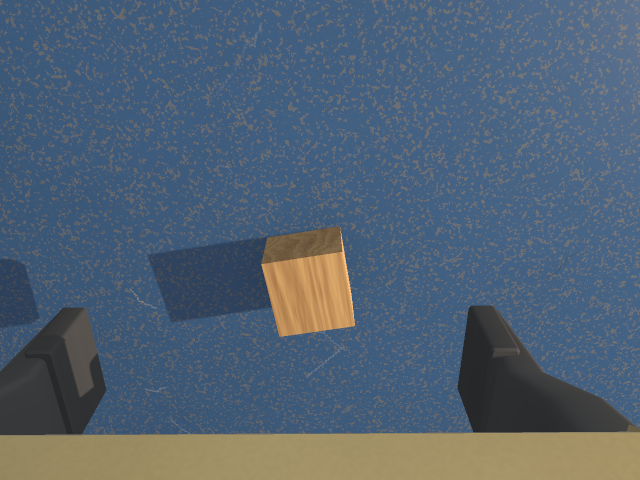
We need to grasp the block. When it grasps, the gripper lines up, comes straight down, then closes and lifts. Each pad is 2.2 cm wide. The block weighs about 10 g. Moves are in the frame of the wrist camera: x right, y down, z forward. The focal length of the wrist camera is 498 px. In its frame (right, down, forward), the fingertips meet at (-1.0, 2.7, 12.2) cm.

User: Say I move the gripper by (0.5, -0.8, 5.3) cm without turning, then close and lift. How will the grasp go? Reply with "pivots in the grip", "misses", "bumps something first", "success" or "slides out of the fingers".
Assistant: success
